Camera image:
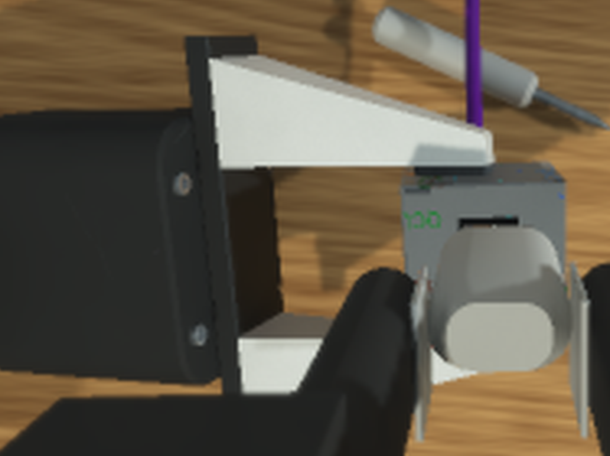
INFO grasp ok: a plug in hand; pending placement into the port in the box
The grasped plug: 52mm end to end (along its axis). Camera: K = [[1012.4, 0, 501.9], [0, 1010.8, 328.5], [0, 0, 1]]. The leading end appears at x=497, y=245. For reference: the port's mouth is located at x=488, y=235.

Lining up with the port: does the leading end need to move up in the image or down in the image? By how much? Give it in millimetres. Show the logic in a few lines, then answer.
Leading end at x=497, y=245, port at x=488, y=235
Gap along the axis ≈ 40.0 mm
Pushed straight in, it lands at x=485, y=205
Its miss has a component of 29.6 px up in the image
Scale that way ≈ 4.82 px/mm
Offset = 29.6 / 4.82 = 6.1 mm
Answer: down, 6.1 mm
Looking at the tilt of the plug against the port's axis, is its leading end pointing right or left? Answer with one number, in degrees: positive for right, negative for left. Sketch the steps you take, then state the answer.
Leading end at x=497, y=245
50 mm back along its center line: x=499, y=332
If it were straight, that would be at x=522, y=331
The difference has a component of 23.1 px left
At about 8.37 px/mm, that's 23.1 / 8.37 = 2.8 mm
Its tail end leans asin(2.8 / 50) = 3° that way, so its leading end points right
Answer: 3
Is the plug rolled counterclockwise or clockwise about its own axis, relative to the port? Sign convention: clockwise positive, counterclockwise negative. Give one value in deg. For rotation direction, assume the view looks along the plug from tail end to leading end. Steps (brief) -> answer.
Across its leading end, its midline runs from x=462, y=245 to x=532, y=245
Matched to the port, that would run from x=462, y=246 to x=532, y=244
So it's rolled about 1° clockwise
Answer: 1
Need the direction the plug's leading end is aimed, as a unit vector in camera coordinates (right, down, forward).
[-0.01, -0.29, 0.96]
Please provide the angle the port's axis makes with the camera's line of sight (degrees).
12°
